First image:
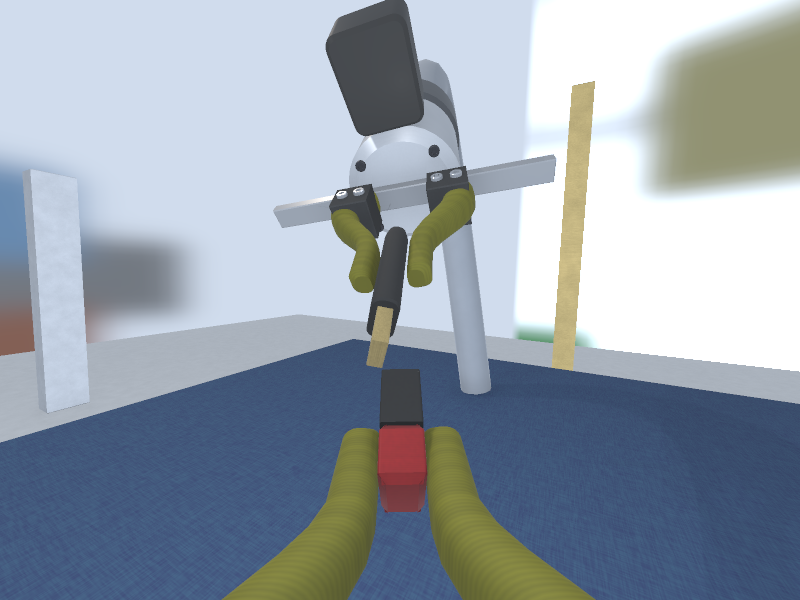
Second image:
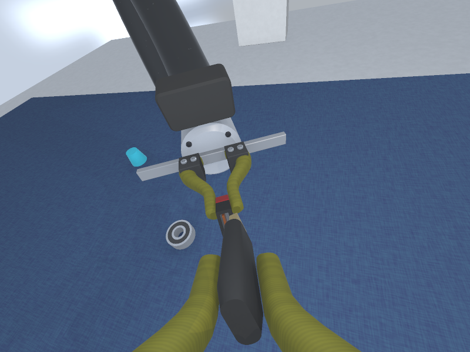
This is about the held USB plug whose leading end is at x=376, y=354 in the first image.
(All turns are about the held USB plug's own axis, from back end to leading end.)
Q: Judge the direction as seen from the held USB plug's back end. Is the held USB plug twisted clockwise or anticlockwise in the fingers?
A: Anticlockwise
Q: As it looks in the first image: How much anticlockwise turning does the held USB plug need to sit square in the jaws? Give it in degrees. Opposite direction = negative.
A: 23
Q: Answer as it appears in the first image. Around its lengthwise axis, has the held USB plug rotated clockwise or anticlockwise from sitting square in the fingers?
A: Clockwise
